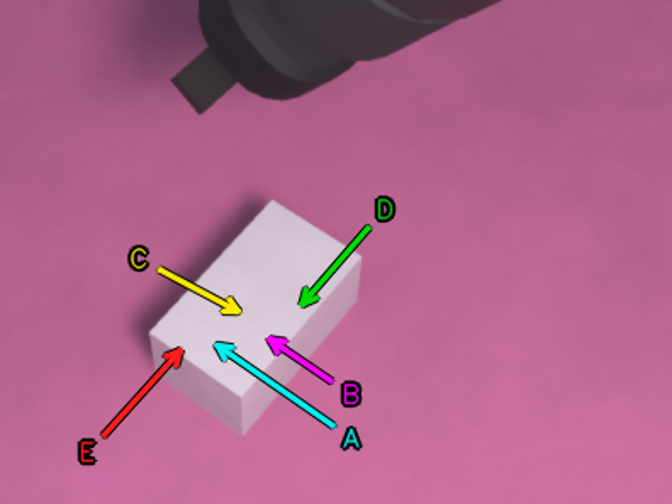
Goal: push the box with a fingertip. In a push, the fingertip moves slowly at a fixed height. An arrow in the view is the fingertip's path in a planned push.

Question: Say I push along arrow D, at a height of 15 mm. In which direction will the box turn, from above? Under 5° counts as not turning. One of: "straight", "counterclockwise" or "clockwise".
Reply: clockwise
